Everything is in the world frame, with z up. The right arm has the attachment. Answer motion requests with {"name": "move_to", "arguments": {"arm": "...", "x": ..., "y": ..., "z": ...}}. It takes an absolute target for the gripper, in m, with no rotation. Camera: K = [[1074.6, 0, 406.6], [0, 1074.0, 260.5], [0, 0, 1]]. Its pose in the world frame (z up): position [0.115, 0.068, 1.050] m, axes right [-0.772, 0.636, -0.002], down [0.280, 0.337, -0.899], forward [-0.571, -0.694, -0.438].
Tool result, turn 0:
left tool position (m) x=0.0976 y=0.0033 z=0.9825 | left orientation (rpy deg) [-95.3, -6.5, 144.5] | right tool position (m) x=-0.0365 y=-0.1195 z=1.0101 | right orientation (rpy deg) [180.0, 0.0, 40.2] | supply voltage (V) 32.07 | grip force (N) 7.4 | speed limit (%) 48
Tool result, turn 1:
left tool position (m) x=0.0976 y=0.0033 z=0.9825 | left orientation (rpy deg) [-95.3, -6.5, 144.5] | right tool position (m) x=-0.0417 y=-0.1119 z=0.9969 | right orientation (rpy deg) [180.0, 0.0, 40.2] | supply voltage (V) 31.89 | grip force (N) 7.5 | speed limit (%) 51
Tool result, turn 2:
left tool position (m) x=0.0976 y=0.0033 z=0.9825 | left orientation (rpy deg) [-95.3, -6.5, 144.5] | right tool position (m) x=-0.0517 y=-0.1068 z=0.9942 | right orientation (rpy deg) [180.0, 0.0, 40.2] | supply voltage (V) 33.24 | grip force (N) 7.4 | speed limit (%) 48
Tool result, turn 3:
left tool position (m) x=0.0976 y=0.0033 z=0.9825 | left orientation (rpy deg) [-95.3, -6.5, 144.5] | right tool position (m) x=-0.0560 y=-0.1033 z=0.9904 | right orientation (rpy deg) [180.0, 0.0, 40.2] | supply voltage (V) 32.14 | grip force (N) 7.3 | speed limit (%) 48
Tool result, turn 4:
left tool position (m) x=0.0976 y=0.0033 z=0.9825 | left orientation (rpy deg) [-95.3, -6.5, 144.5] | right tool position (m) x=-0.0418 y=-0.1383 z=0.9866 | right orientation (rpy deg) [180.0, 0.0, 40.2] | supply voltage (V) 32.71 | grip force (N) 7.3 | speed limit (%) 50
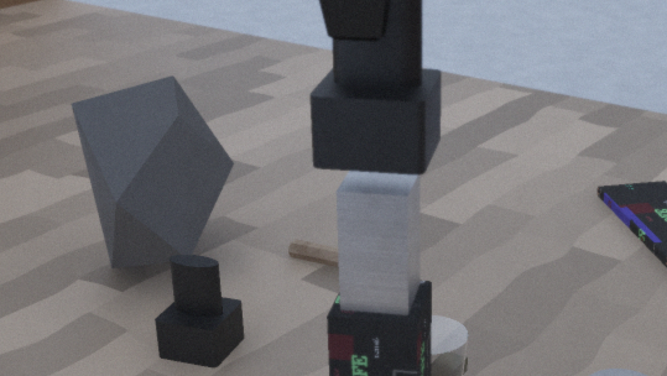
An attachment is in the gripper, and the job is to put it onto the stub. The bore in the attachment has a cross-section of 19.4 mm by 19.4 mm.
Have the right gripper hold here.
{"name": "move_to", "arguments": {"arm": "right", "x": -0.0418, "y": -0.1383, "z": 0.9866}}
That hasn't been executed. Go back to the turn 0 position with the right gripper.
{"name": "move_to", "arguments": {"arm": "right", "x": -0.0365, "y": -0.1195, "z": 1.0101}}
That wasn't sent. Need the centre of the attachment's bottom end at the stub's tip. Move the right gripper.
{"name": "move_to", "arguments": {"arm": "right", "x": -0.0418, "y": -0.1383, "z": 0.9790}}
